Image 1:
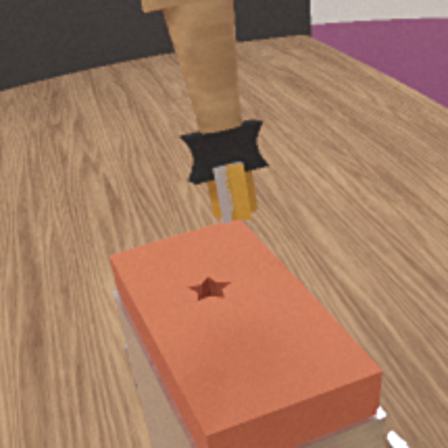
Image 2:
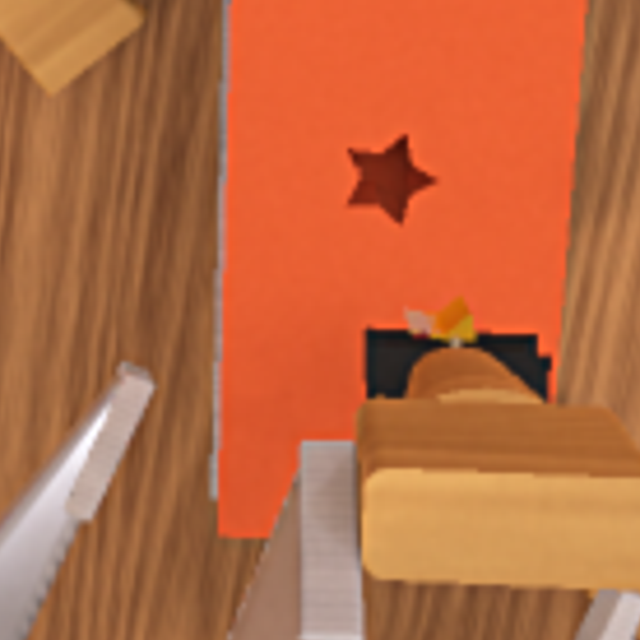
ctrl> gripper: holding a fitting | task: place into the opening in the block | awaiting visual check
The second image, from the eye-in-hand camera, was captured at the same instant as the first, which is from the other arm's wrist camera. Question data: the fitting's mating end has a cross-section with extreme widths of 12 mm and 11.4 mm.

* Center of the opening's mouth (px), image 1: [209, 288]
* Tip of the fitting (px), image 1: [236, 216]
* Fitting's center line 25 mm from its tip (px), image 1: [220, 124]
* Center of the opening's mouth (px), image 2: [388, 179]
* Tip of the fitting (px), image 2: [443, 339]
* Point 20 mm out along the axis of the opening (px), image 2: [394, 224]
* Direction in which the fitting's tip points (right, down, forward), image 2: [0.04, -0.10, 0.99]
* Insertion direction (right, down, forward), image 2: [0.04, -0.28, 0.96]
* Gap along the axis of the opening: 28.6 mm
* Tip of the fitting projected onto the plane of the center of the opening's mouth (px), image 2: [428, 263]
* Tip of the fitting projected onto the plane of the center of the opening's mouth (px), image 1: [244, 303]
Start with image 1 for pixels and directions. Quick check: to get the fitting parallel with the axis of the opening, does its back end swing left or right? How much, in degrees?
3.8 deg right
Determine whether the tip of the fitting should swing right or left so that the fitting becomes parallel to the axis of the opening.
Left
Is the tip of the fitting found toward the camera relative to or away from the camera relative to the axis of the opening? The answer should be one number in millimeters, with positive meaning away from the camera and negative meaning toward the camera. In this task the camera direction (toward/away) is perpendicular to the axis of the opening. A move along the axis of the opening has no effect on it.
-9.4
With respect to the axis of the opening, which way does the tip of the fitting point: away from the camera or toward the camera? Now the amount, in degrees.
10.0 deg toward
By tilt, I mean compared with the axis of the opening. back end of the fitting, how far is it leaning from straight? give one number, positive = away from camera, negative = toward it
+10.0°
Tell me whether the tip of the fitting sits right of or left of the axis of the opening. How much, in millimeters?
9.8 mm right
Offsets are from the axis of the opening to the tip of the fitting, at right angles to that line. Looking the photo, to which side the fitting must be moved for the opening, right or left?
Left
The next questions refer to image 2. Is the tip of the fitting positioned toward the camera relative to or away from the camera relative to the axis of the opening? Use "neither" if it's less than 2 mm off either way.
Away
